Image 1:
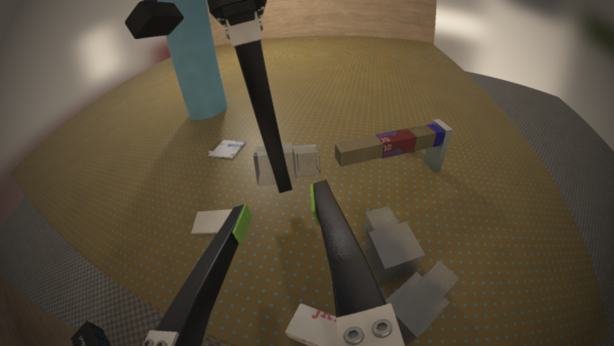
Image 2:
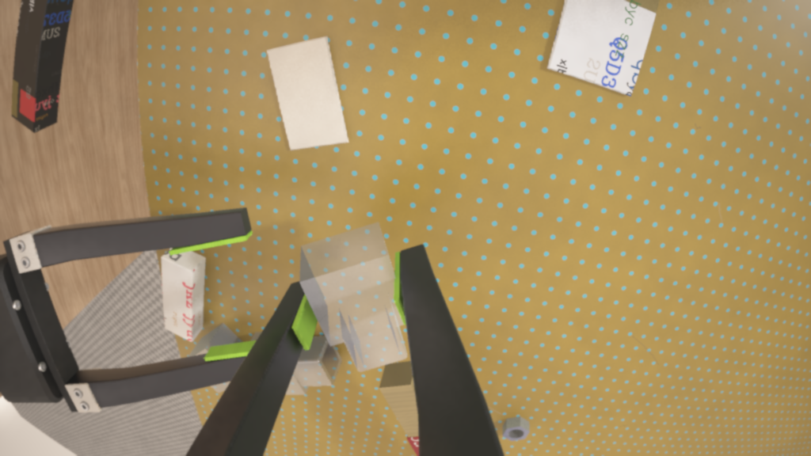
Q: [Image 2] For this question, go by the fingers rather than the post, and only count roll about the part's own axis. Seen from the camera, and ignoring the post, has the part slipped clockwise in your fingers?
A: No
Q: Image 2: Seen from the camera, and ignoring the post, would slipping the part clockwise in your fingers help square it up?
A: Yes
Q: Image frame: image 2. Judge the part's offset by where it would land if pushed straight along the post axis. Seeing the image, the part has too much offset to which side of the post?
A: The left
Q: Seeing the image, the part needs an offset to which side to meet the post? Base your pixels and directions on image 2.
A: The right
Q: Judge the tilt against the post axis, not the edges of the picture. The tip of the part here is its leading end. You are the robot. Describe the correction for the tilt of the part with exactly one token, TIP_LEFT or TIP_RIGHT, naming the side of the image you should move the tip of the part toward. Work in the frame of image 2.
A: TIP_RIGHT
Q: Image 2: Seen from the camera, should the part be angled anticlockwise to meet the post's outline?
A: No
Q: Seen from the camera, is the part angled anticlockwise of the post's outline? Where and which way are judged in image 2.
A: Yes
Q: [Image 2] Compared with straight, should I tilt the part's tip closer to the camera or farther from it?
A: Closer to the camera.
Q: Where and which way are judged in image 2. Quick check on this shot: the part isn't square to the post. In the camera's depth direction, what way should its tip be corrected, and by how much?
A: Toward the camera, 6°
